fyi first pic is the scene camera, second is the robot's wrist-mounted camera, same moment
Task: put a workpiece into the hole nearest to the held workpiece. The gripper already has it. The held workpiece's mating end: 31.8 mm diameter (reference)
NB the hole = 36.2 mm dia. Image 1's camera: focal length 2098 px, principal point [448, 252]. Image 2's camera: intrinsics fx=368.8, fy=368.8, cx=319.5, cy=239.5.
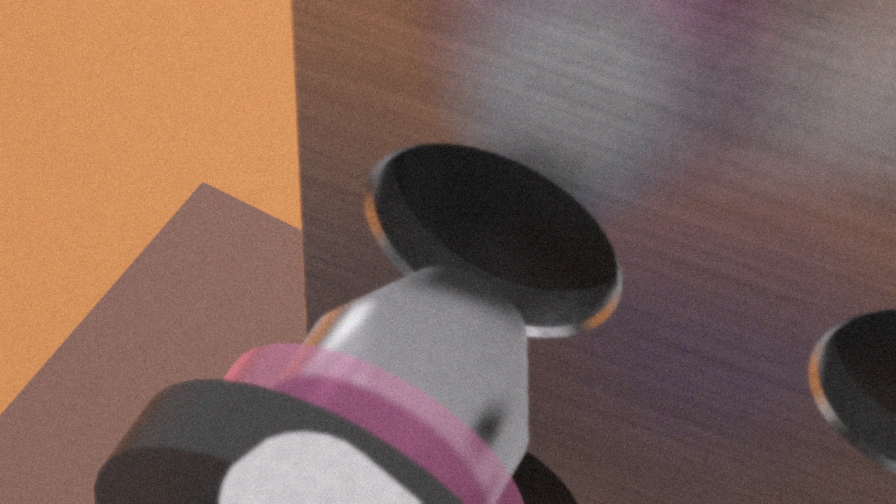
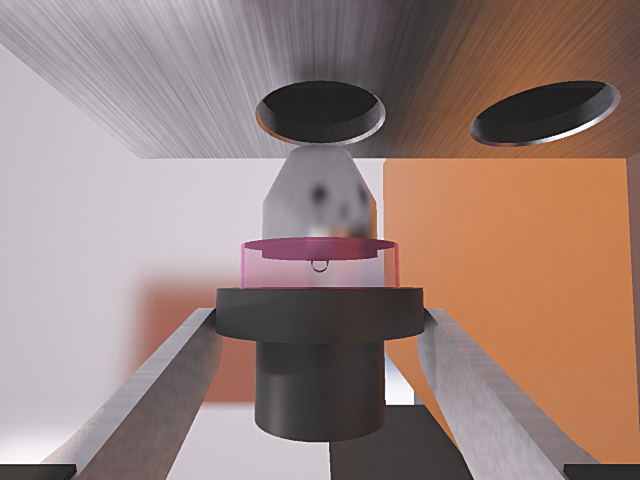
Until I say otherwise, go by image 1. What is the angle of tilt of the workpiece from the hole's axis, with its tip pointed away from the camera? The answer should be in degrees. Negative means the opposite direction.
-1
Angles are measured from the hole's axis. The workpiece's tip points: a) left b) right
b
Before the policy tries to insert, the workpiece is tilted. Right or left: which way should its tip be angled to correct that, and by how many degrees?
Left, 4 degrees
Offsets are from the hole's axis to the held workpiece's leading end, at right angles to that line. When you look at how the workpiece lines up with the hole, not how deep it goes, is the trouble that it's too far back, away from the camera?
No
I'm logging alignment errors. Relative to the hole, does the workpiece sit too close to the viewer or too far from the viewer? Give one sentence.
It sits too close to the viewer.
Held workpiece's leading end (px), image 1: [468, 312]
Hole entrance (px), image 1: [490, 244]
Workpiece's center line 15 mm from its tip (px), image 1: [415, 395]
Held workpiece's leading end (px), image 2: [319, 155]
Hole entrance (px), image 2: [320, 119]
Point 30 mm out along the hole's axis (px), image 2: [320, 217]
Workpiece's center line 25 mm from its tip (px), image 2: [319, 242]
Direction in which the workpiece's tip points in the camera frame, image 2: [0.00, -0.99, 0.12]
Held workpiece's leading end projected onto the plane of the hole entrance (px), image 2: [319, 116]
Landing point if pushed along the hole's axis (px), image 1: [502, 246]
